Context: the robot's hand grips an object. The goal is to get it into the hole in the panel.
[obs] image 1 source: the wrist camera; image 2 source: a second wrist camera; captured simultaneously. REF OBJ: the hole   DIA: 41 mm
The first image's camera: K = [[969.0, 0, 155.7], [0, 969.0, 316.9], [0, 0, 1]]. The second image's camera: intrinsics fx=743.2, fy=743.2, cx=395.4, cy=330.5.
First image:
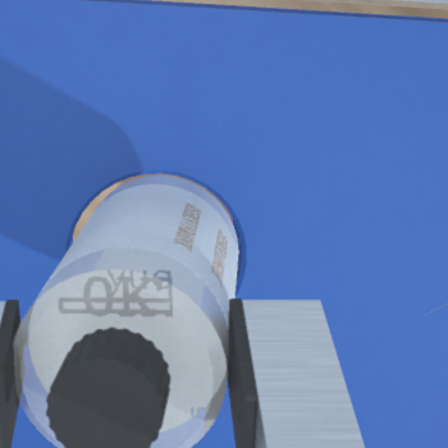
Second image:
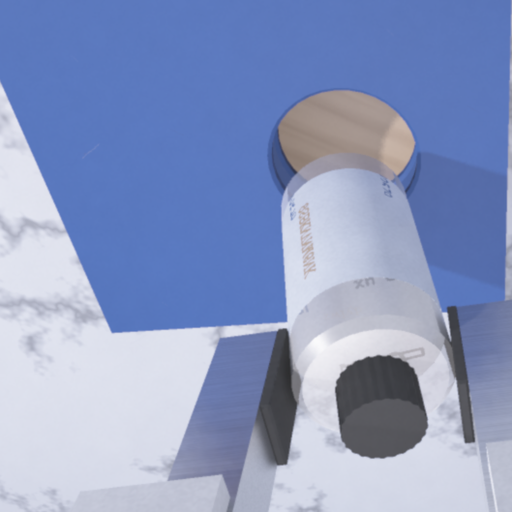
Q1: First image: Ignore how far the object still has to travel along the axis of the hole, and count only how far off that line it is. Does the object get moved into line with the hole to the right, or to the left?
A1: left
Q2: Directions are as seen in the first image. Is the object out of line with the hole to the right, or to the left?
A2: right
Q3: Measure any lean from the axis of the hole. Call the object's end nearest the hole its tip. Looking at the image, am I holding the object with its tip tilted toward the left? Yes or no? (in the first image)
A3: No
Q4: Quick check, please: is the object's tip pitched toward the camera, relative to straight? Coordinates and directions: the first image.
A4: No
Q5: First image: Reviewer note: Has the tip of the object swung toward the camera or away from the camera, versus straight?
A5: The tip has swung 2° away from the camera.
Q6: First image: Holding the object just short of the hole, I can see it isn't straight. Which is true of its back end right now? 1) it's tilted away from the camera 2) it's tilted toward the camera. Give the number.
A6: 2
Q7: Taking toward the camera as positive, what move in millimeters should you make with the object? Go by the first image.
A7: -6.4 mm
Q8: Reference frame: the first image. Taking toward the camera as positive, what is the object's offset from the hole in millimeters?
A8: 6.4 mm
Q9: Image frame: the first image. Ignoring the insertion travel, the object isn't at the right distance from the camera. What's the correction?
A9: Move it farther from the camera.
